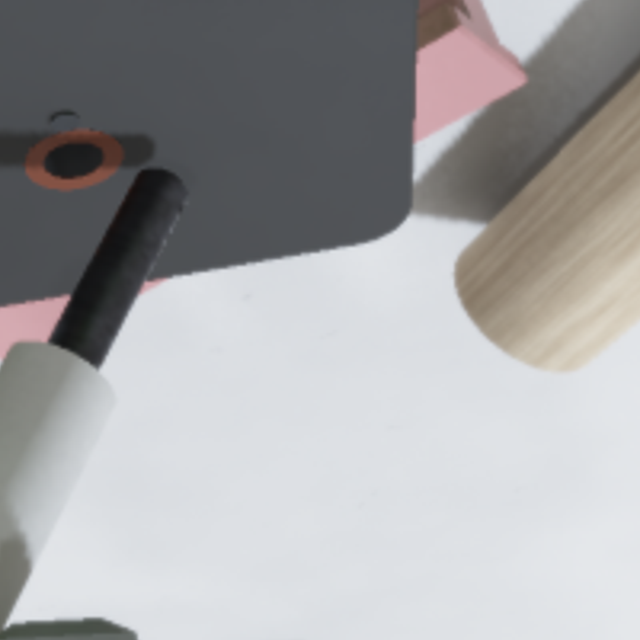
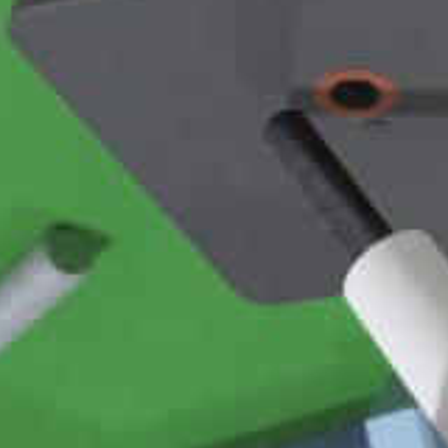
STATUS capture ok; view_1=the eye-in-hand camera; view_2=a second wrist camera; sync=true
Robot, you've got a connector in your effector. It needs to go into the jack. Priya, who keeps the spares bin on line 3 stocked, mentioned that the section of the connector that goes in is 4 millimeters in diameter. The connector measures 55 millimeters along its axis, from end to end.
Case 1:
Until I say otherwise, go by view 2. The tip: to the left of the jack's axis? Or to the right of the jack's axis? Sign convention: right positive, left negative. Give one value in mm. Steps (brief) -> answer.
Tip at (281, 122), jack at (355, 94)
Gap along the axis ≈ 2.5 mm
Pushed straight in, it lands at (283, 99)
Its miss has a component of 71.2 px left
Scale that way ≈ 11.67 px/mm
Offset = 71.2 / 11.67 = 6.1 mm
=> -6.1
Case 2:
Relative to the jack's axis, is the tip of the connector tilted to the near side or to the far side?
far side
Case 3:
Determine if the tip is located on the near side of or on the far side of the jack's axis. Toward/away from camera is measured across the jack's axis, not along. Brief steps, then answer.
View 2: tip at (281, 122), jack at (355, 94)
View 1: tip at (165, 181), jack at (73, 160)
Let g be the gap along the axis, d the offset away from view 2's camera, and s the offset to the right in view 2
s ≈ -6.1 mm
In view 2 it looks 2.7 mm out along the axis: 0.81 g + 0.59 d + 0.02 s = 2.7
In view 1 it looks 2.7 mm out along the axis: 0.81 g - 0.55 d - 0.23 s = 2.7
Solving: g = 2.5 mm, d = 1.3 mm
=> far side
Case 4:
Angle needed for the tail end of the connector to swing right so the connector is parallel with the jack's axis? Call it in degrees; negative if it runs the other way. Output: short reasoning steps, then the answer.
Tip at (281, 122)
20 mm back along its center line: (401, 286)
If it were straight, that would be at (261, 338)
The difference has a component of 136.4 px right
At about 13.13 px/mm, that's 136.4 / 13.13 = 10.4 mm
Its tail end leans asin(10.4 / 20) = 31° that way, so its tip points left
=> -31
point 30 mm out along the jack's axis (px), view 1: (149, 543)
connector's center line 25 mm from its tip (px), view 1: (16, 463)
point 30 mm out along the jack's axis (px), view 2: (337, 429)
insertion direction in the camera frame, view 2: [-0.03, -0.76, 0.65]
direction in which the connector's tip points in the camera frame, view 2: [-0.56, -0.57, 0.61]
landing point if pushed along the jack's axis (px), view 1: (158, 154)
